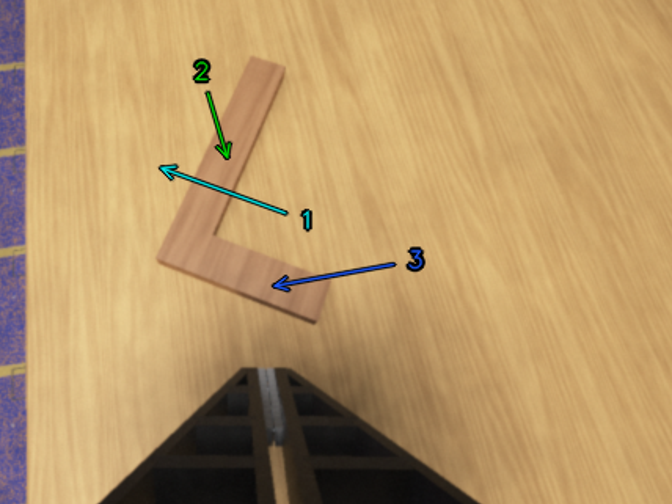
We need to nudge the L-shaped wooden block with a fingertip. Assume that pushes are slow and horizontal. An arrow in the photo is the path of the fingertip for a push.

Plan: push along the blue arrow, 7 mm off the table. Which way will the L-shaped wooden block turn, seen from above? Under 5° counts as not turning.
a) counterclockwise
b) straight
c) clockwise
c
